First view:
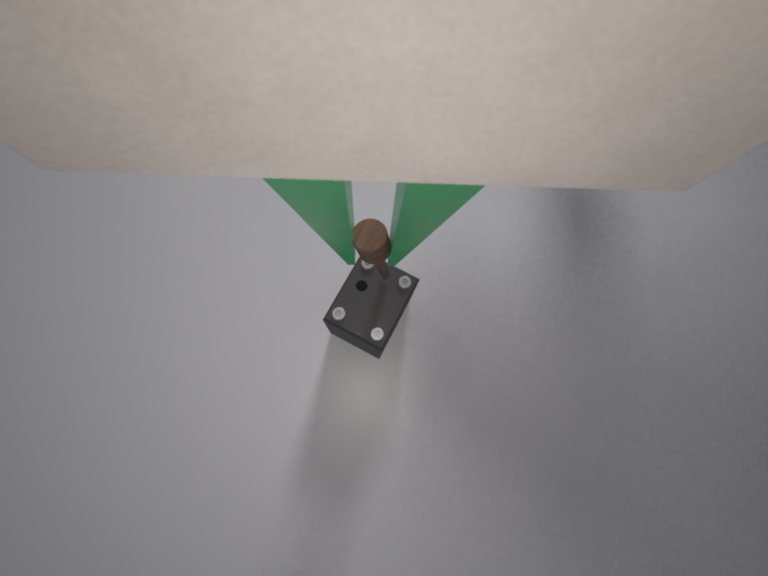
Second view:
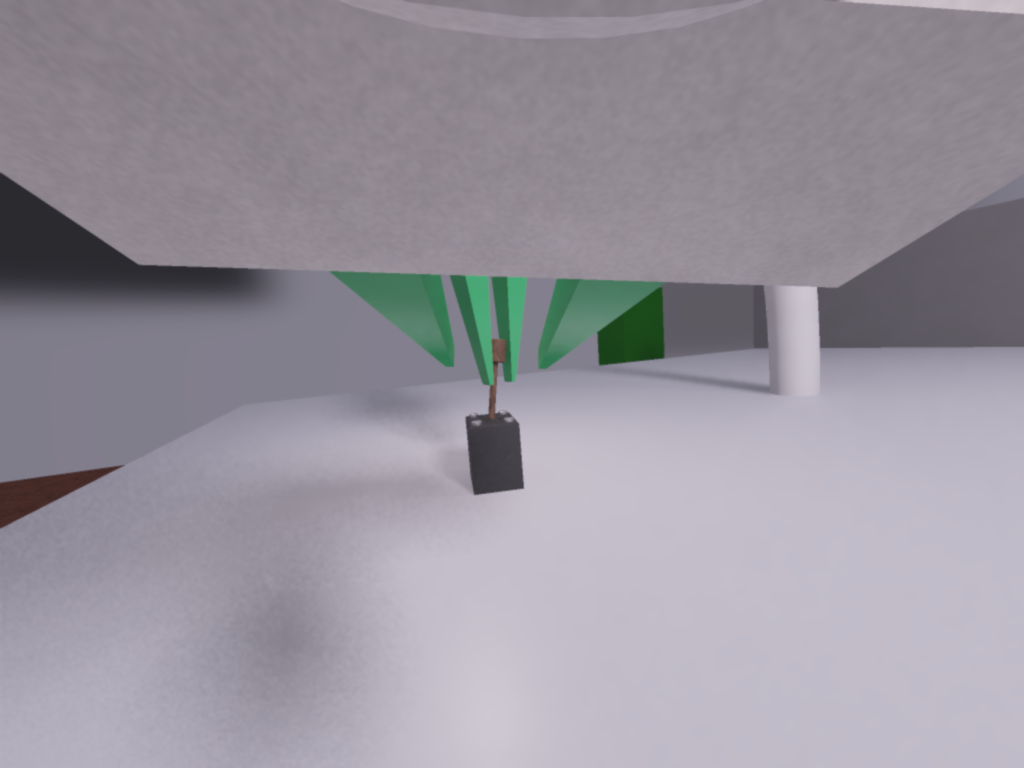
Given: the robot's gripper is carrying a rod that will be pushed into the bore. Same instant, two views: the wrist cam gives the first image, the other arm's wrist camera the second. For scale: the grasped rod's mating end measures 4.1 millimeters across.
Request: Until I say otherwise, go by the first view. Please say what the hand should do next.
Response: Tilt the rod's rear end 10° to the right, pivoting on its leading end. Move the rod 10.8 mm to the left and 5.0 mm nearer to the camera. Then push it straight in.
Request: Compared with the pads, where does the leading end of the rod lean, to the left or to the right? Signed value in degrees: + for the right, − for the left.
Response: +10
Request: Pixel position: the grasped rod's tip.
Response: (385, 275)
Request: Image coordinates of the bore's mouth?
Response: (361, 285)
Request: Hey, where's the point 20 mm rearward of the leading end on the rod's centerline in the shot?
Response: (379, 261)
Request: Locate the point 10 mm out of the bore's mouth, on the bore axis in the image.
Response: (361, 279)
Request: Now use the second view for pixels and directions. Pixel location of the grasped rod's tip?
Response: (491, 418)
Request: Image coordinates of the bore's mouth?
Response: (502, 418)
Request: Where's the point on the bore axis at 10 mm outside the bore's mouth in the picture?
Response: (501, 402)
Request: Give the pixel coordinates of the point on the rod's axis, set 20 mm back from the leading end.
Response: (493, 385)
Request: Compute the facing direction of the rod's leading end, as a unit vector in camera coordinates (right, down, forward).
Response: [-0.06, 1.00, 0.01]
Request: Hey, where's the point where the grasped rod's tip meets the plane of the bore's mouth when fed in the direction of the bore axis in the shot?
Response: (491, 422)
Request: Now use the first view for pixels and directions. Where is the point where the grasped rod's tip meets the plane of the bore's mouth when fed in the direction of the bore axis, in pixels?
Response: (385, 276)
